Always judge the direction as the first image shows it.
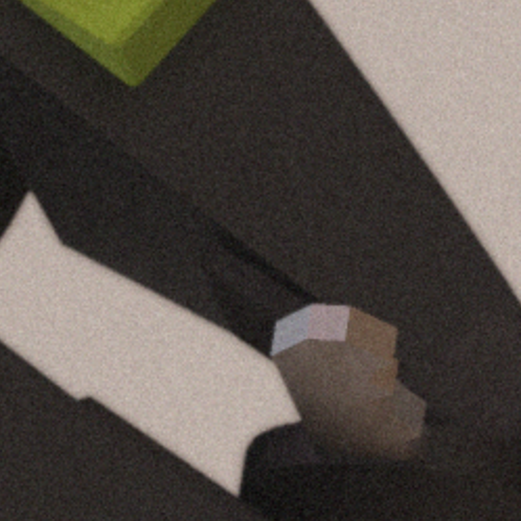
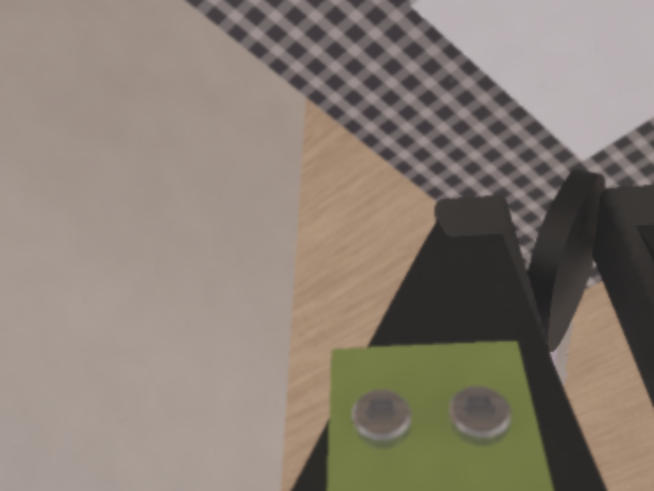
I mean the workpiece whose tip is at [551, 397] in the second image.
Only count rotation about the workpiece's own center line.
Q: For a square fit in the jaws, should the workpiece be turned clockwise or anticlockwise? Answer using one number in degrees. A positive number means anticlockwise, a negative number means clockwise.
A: -31
